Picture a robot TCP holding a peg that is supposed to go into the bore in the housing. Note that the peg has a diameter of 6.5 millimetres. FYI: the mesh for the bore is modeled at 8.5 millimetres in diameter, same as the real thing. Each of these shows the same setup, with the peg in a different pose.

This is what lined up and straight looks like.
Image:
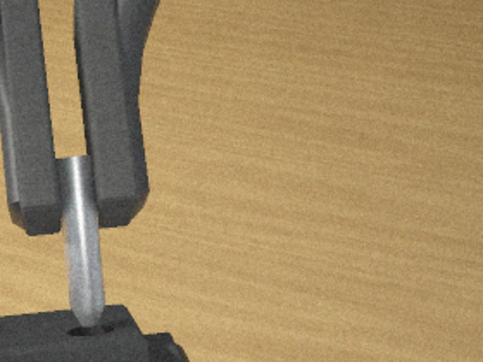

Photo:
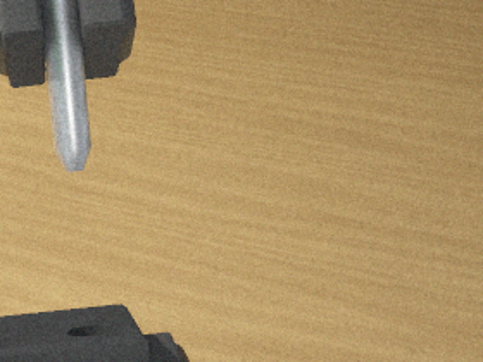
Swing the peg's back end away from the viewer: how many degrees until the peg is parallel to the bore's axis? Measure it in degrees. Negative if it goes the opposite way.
0.1

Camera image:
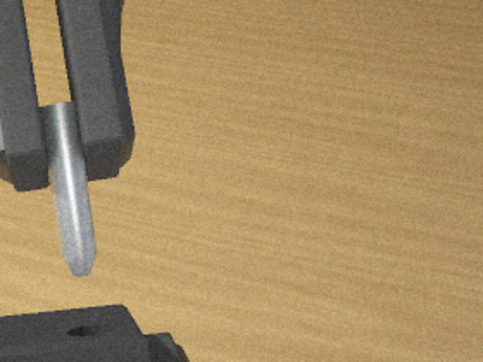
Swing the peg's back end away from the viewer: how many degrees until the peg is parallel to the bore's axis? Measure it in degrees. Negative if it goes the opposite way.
-1.2
